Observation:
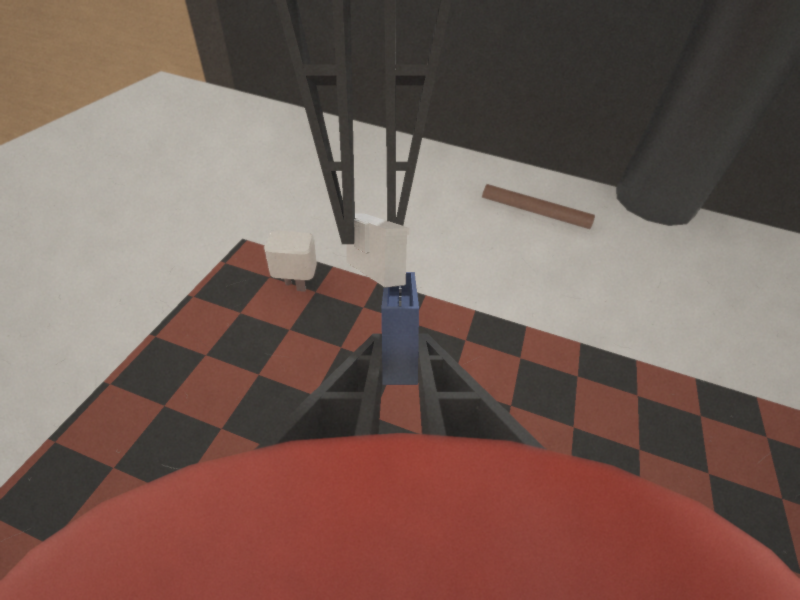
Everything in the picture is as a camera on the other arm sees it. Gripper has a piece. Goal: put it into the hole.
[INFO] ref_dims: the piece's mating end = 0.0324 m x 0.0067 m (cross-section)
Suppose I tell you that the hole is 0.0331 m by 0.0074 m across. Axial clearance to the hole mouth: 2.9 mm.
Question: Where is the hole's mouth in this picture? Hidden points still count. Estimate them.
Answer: (400, 287)
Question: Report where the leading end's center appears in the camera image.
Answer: (373, 273)
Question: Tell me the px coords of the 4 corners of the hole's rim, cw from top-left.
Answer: (389, 272), (410, 272), (413, 306), (386, 306)
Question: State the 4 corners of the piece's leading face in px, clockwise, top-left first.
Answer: (346, 263), (364, 261), (405, 285), (384, 287)
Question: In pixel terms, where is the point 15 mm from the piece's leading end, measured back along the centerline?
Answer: (373, 226)
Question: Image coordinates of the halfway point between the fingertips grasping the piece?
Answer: (371, 242)
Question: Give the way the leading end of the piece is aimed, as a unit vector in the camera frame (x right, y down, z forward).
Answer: [-0.03, 0.95, 0.31]
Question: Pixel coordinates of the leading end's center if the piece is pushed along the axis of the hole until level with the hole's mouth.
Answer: (373, 281)
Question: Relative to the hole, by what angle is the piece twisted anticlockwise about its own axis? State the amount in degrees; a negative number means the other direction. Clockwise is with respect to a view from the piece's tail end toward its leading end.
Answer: 26
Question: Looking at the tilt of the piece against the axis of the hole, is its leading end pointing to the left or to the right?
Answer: left
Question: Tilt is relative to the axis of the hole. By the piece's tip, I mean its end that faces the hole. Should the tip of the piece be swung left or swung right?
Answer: It should be swung right.
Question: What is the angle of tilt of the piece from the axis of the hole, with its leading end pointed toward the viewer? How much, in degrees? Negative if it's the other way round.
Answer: 2
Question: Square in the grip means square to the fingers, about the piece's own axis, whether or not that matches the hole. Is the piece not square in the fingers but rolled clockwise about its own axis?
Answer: no
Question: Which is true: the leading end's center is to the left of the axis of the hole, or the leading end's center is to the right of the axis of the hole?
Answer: left
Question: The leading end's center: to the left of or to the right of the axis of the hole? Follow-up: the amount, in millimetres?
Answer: left, 8.4 mm
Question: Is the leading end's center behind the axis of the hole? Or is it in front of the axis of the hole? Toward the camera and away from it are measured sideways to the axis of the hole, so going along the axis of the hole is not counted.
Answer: behind
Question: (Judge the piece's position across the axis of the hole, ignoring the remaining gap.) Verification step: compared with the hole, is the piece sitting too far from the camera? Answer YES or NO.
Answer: YES
